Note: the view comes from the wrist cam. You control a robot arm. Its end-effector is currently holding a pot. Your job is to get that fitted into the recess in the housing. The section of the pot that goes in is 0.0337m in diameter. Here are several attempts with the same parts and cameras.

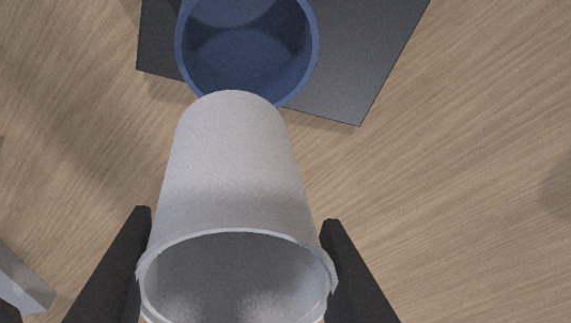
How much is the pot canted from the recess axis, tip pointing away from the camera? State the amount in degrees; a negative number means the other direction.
0
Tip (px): (231, 141)

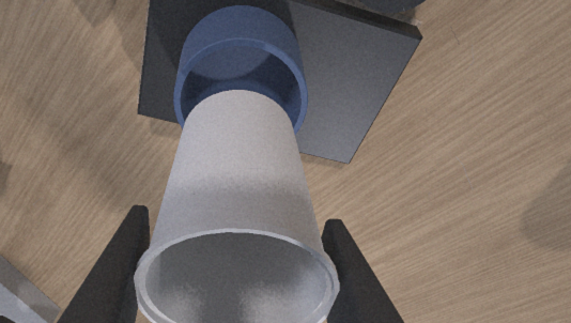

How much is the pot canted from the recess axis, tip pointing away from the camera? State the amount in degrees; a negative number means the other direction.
0
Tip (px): (238, 141)

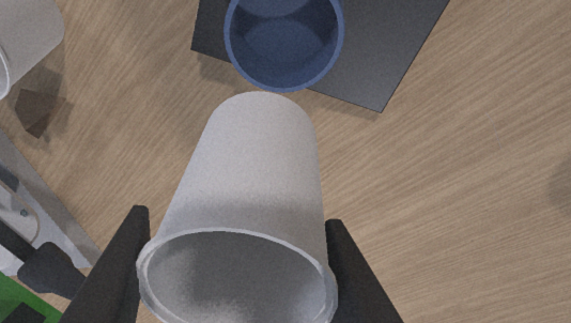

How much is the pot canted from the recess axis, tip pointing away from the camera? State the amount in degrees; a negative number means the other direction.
0
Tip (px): (260, 143)

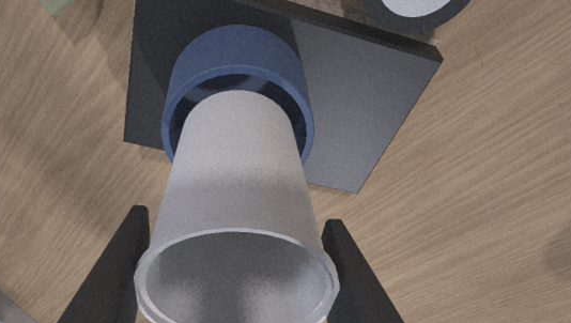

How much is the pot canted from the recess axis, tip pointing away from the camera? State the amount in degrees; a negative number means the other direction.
0
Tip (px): (237, 142)

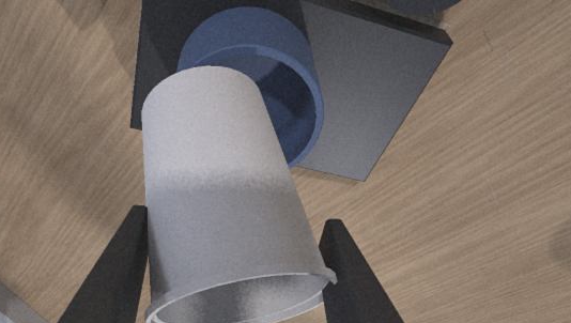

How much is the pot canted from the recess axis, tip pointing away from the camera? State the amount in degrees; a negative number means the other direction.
-18
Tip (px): (203, 113)

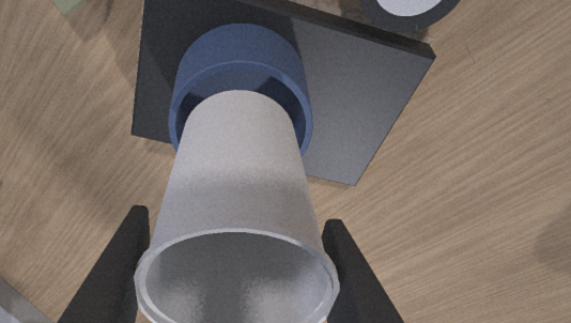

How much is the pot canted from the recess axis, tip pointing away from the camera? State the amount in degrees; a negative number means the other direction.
0
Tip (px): (238, 141)

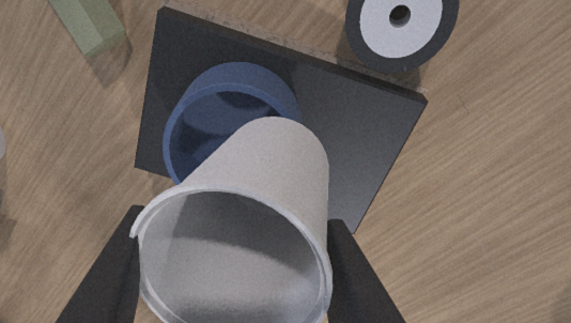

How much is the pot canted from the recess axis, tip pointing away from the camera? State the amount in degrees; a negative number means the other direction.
0
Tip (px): (274, 170)

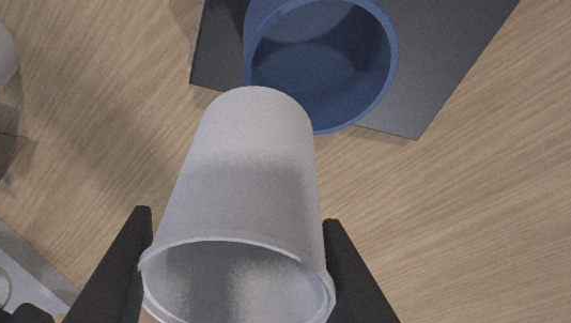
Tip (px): (255, 137)
